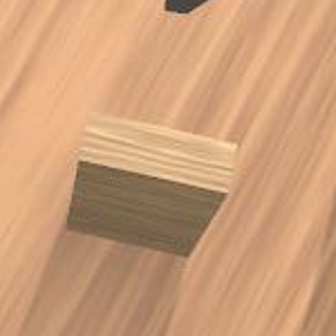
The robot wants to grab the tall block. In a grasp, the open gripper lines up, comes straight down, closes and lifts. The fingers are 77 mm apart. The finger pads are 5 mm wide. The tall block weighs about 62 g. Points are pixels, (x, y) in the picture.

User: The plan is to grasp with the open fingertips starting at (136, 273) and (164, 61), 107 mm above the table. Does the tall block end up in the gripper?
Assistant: No
